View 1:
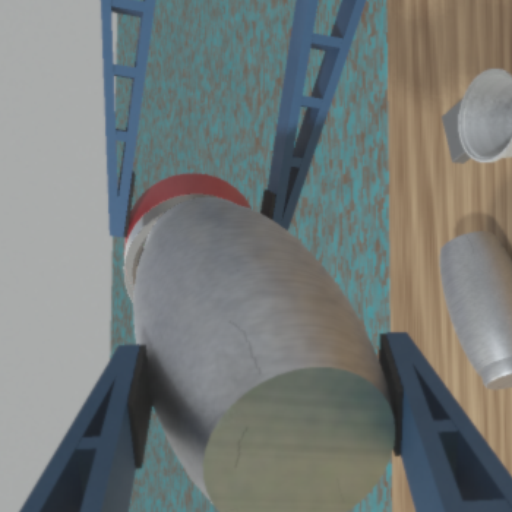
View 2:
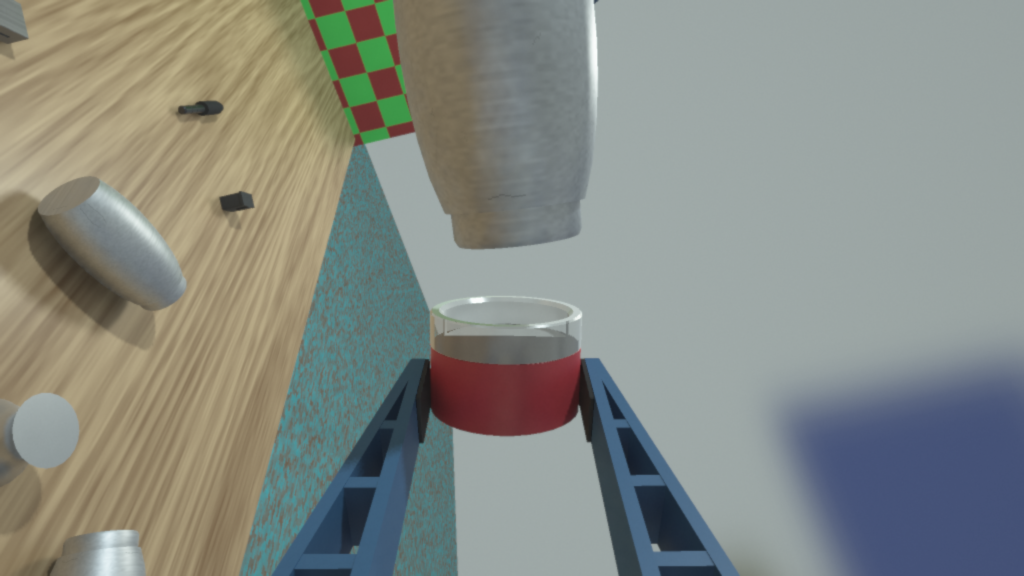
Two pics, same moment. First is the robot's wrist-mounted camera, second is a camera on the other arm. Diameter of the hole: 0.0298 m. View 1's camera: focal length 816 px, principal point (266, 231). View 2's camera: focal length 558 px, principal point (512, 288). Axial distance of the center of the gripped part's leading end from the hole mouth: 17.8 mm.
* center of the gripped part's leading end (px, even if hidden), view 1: (202, 251)
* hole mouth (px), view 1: (197, 273)
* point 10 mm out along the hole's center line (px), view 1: (199, 291)
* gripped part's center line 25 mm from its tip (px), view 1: (227, 302)
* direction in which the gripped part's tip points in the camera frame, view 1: [-0.27, -0.38, 0.89]
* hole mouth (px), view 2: (506, 309)
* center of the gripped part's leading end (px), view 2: (518, 239)
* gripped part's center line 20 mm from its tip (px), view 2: (507, 140)
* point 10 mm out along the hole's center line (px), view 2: (506, 267)
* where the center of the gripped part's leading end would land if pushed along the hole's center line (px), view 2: (517, 322)
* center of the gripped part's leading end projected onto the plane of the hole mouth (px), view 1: (197, 220)
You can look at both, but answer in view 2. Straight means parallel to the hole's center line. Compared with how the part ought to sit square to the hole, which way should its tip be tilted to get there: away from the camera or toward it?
Toward it
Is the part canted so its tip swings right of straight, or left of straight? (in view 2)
Right
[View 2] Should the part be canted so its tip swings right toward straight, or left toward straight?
Left
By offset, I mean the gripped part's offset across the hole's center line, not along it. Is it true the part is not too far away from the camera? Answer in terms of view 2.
Yes
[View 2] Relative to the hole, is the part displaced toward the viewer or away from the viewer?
Toward the viewer
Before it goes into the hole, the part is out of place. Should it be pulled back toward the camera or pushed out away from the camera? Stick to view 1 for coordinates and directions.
Pushed out
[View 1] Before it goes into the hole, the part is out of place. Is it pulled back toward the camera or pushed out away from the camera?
Pulled back
